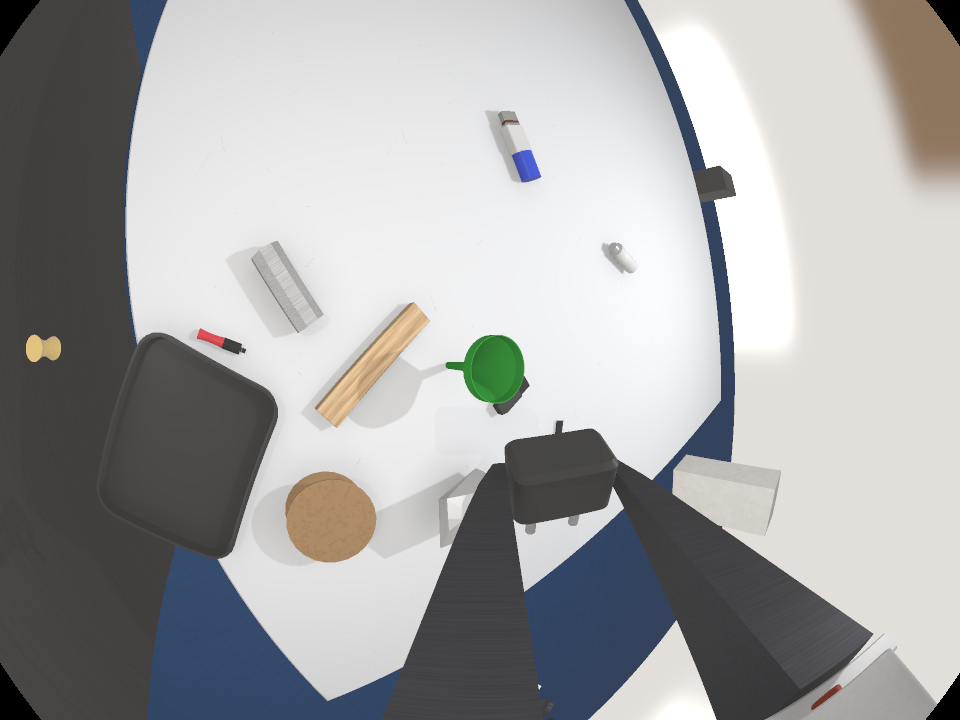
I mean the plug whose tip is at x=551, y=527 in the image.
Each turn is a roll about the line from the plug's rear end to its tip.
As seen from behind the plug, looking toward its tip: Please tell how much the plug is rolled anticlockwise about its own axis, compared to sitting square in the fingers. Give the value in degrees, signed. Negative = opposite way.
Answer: +8
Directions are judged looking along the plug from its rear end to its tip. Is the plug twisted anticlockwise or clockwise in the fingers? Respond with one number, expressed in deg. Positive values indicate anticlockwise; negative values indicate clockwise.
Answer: +8
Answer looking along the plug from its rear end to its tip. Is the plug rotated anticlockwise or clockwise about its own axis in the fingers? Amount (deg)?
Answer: 8° anticlockwise
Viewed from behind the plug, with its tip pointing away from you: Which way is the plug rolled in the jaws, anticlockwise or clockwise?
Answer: Anticlockwise
